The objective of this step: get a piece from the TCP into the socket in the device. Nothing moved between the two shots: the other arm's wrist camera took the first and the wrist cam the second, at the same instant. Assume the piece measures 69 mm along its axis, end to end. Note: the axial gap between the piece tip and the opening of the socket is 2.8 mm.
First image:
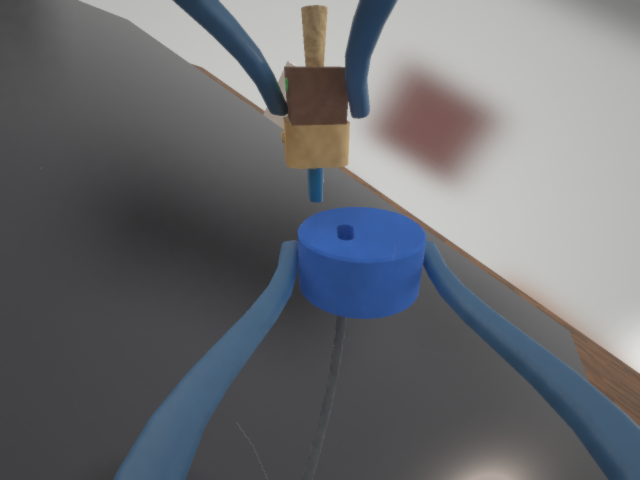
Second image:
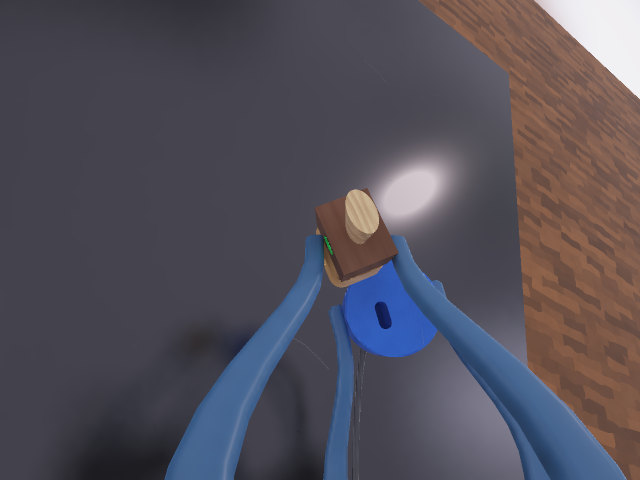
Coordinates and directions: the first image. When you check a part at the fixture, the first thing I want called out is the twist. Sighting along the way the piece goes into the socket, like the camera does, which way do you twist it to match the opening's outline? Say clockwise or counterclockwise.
clockwise
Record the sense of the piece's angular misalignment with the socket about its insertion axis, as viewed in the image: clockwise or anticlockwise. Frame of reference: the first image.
anticlockwise
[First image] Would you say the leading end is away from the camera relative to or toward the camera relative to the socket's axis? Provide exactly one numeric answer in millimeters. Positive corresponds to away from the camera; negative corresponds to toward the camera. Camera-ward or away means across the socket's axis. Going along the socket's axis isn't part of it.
28.6
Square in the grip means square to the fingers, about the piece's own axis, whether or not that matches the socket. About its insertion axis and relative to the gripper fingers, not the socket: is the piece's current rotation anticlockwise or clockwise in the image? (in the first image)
anticlockwise
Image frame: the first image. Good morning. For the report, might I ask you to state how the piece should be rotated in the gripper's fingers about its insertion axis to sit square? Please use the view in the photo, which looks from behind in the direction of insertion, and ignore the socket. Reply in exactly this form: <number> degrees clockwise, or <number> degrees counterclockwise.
22.7 degrees clockwise
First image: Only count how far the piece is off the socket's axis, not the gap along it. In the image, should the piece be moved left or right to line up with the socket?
Right
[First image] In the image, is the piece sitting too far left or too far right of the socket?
Left
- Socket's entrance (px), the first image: [345, 232]
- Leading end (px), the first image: [315, 197]
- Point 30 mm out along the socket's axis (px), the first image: [348, 148]
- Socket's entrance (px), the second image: [383, 315]
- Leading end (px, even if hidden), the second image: [345, 262]
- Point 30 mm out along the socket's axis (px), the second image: [396, 308]
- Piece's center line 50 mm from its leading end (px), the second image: [355, 230]
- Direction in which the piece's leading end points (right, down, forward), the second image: [-0.01, 0.29, 0.96]
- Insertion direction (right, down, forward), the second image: [-0.01, 0.29, 0.96]
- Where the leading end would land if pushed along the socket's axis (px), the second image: [344, 263]
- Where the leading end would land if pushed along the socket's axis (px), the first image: [315, 203]
